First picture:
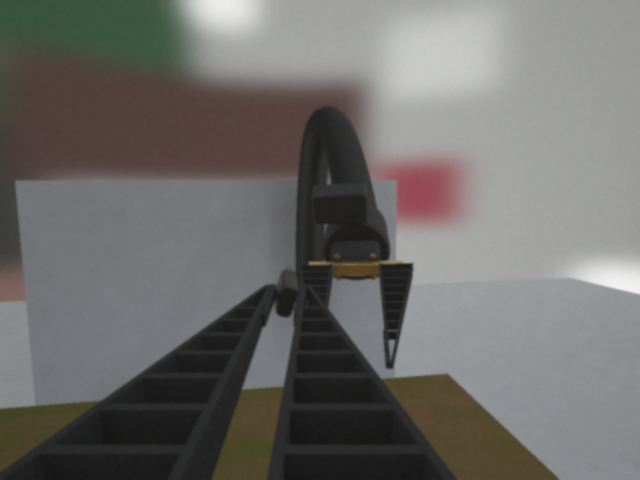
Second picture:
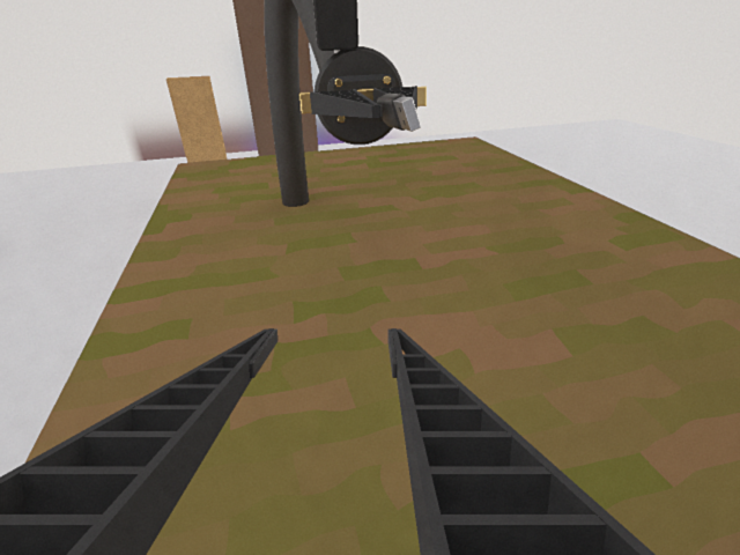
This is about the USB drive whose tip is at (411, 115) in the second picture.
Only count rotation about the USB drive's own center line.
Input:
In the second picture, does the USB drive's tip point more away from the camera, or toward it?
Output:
Toward
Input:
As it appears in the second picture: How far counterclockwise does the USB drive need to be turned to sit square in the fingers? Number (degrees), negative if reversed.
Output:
-18.5
